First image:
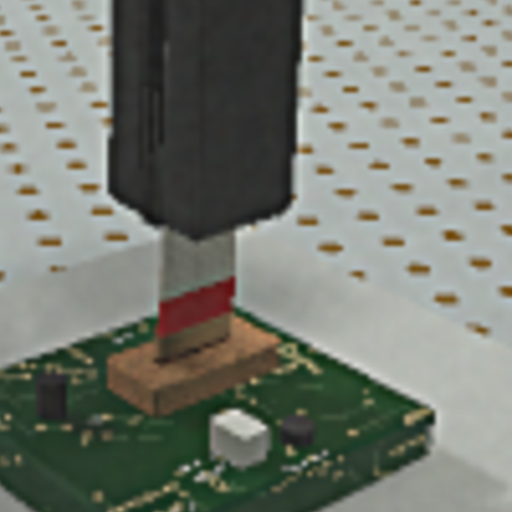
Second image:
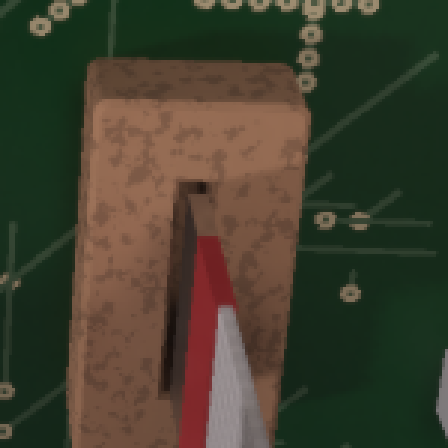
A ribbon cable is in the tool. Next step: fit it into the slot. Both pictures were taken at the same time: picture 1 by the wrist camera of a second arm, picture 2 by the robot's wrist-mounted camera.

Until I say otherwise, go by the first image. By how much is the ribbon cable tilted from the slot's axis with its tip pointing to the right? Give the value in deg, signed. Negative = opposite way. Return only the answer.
0
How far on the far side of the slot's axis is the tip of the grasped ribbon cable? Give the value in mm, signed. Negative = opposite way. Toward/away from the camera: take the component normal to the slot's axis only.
0.0
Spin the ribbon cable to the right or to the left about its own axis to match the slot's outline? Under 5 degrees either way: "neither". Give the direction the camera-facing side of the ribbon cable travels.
neither
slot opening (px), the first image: (194, 348)
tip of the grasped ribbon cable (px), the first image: (195, 345)
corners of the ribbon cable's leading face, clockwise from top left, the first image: (156, 357), (227, 331), (232, 334), (161, 360)
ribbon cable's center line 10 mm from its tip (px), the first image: (197, 287)
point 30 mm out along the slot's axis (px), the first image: (201, 167)
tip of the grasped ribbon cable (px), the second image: (188, 298)
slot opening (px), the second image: (187, 293)
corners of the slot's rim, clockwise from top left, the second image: (180, 183), (212, 184), (193, 397), (162, 396)
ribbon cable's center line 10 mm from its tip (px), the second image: (215, 418)
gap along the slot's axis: 0.5 mm
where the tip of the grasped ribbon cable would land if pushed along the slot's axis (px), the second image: (187, 293)
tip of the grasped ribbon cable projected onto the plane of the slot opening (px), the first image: (194, 348)
